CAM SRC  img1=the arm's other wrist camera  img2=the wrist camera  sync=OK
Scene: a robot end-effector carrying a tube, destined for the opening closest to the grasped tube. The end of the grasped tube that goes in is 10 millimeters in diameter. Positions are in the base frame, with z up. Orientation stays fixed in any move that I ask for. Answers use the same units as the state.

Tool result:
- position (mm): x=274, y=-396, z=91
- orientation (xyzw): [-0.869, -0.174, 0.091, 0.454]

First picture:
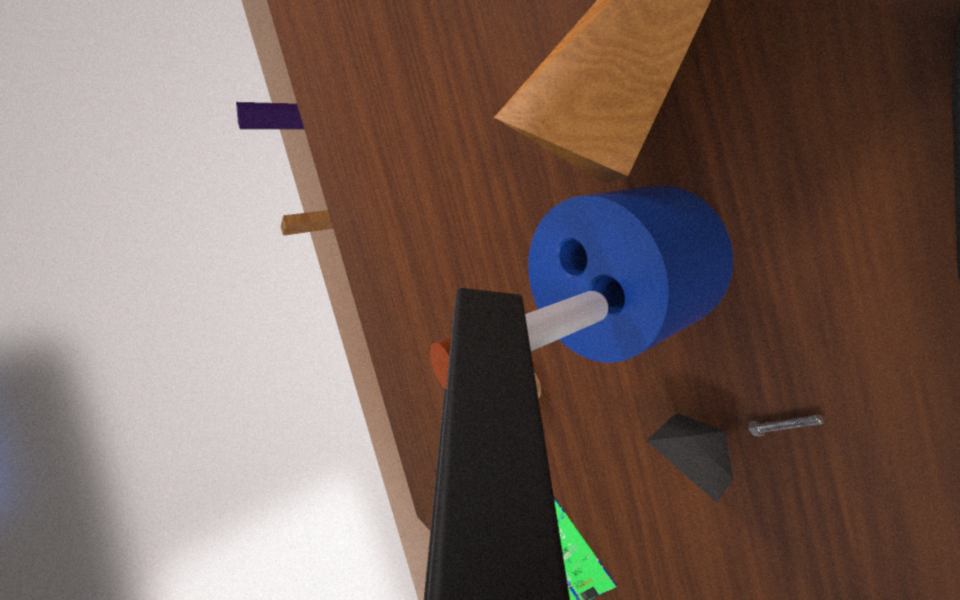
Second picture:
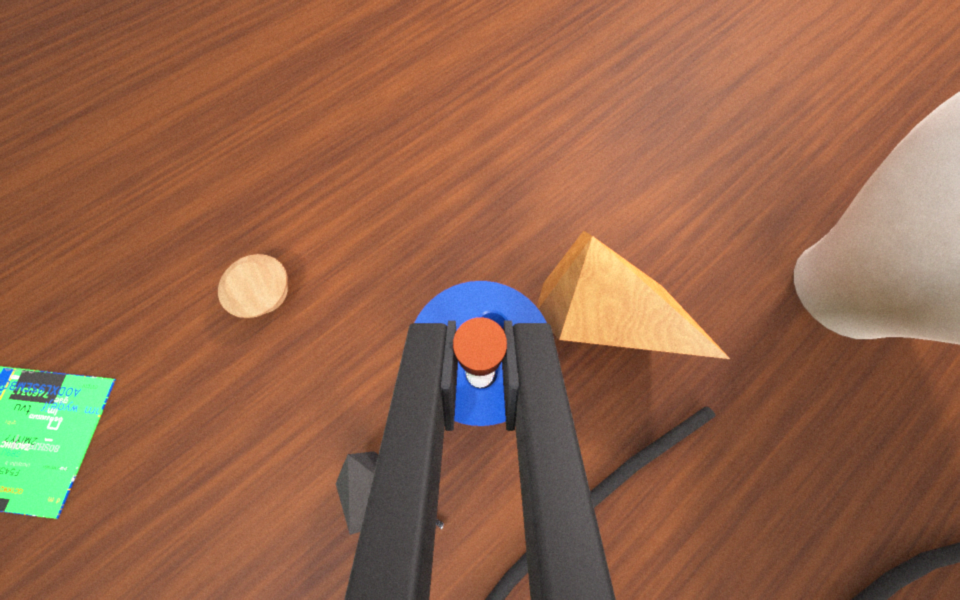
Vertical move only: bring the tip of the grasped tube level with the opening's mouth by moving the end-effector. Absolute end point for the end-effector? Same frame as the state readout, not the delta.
x=274, y=-396, z=84
